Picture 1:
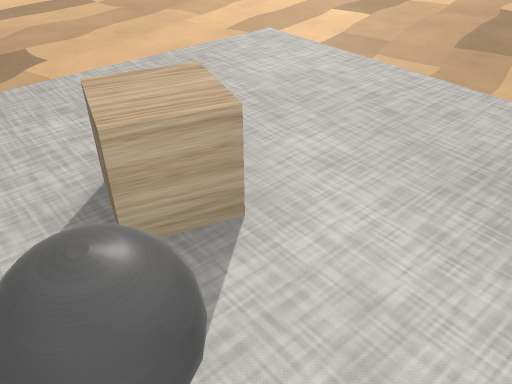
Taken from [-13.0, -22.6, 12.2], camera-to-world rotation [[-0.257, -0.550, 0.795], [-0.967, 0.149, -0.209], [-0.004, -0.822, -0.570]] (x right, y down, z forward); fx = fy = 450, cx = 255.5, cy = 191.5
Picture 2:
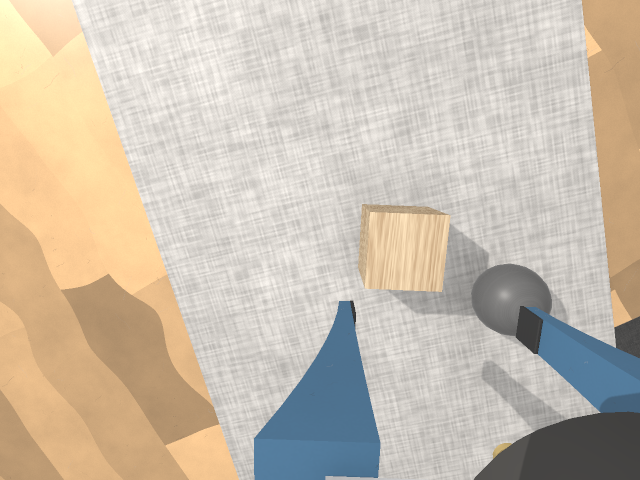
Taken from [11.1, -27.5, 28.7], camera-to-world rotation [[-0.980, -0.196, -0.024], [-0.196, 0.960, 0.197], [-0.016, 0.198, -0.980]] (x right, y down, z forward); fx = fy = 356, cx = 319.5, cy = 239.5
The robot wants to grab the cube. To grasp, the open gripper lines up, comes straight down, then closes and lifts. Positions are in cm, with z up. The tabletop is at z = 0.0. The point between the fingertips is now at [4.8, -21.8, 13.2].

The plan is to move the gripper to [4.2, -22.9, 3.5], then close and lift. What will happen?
It's held firmly, and lifts cleanly.

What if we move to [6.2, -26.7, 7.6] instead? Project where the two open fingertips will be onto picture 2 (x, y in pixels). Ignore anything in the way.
[340, 197] and [469, 201]

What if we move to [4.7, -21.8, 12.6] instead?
[354, 311] and [513, 317]

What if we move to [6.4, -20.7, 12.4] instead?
[314, 324] and [470, 329]

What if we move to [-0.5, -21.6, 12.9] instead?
[461, 339] and [621, 344]
